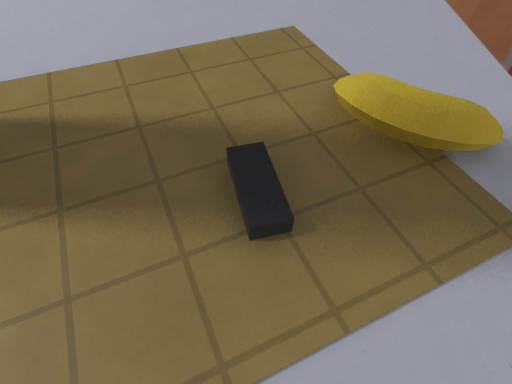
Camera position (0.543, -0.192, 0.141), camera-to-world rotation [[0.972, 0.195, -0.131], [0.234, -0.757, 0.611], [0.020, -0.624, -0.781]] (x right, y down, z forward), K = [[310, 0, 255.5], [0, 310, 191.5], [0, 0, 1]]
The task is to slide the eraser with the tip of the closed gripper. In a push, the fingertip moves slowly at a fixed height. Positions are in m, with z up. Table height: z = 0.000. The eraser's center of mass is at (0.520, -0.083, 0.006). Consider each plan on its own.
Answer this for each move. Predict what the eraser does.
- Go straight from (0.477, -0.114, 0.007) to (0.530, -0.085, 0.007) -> It slides, and turns counterclockwise by about 40° (seen from above).
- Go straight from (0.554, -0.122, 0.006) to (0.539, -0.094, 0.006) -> It slides, and turns counterclockwise by about 10° (seen from above).
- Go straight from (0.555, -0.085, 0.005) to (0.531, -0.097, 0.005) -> It slides, and turns clockwise by about 25° (seen from above).
